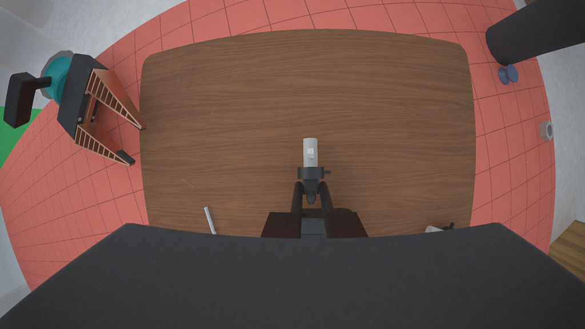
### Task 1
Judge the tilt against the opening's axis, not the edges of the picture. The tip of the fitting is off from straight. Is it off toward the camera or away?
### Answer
toward
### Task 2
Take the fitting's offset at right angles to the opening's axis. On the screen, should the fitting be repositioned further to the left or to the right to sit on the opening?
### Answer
It should be repositioned further to the left.
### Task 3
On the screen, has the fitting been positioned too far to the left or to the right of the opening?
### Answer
It has been positioned too far to the right.
